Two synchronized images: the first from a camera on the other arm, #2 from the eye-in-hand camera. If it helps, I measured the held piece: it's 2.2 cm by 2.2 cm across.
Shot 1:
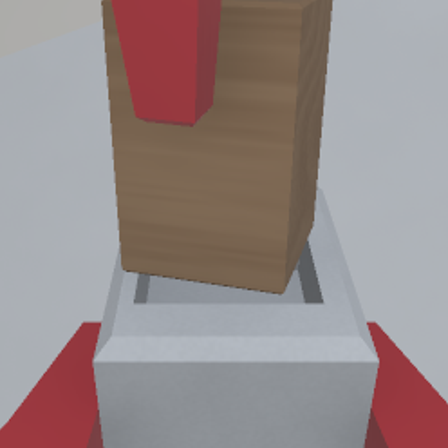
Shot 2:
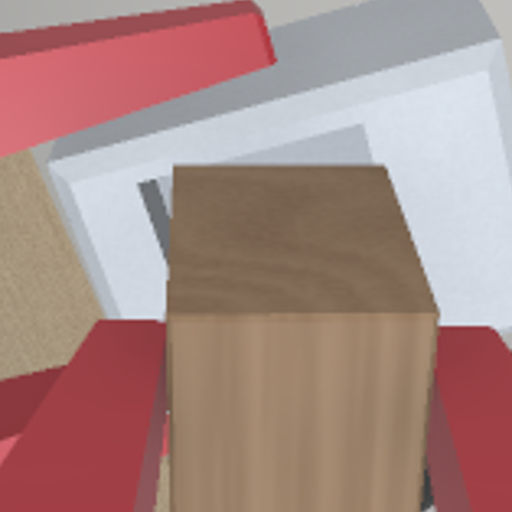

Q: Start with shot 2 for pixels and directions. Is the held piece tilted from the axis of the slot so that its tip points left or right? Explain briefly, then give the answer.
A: Tip at [276, 257]
30 mm back along its center line: [296, 408]
If it were straight, that would be at [277, 412]
The difference has a component of 18.8 px right
At about 11.54 px/mm, that's 18.8 / 11.54 = 1.6 mm
Its tail end leans asin(1.6 / 30) = 3° that way, so its tip points left
So: Left
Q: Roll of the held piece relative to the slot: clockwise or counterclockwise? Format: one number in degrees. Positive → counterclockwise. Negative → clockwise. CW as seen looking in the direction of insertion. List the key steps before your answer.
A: Across its tip, its midline runs from [179, 258] to [373, 257]
Matched to the slot, that would run from [184, 283] to [370, 231]
So it's rolled about 17° clockwise
So: -17
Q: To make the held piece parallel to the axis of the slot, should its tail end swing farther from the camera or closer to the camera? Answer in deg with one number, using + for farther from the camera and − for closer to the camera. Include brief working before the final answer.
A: If it were straight, the held piece would be seen about 27° from end-on
It's seen about 26° from end-on
Its tail end leans 27 - 26 = 1° closer to the camera, so its tip points farther from the camera
So: 1
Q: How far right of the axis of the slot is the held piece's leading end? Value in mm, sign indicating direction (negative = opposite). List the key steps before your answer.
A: Tip at [276, 257], slot at [280, 255]
Gap along the axis ≈ 1.4 mm
Pushed straight in, it lands at [276, 252]
Its miss has a component of 3.5 px left
Scale that way ≈ 9.13 px/mm
Offset = 3.5 / 9.13 = 0.4 mm
So: -0.4
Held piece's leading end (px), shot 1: [223, 248]
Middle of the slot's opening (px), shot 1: [226, 256]
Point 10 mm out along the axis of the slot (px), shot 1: [227, 192]
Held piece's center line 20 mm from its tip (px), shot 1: [225, 107]
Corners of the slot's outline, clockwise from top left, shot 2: [137, 183], [363, 122], [415, 322], [206, 373]
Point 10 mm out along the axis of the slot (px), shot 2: [280, 298]
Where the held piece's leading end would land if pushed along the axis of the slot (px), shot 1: [223, 257]
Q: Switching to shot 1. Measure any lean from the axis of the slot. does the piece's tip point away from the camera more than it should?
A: no
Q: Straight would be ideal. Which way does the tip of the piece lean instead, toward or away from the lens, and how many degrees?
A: Toward the lens, 3°
